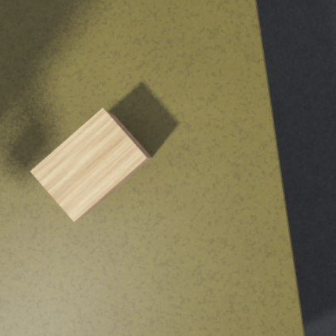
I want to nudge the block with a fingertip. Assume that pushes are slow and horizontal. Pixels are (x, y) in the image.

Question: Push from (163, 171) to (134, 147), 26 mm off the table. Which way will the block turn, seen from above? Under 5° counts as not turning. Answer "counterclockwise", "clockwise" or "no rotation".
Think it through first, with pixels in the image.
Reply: In the image, it goes mostly left.
The center of mass is at (96, 163).
The push's line passes above the center of mass.
Pushing left, above the center of mass, turns it counterclockwise.
Answer: counterclockwise
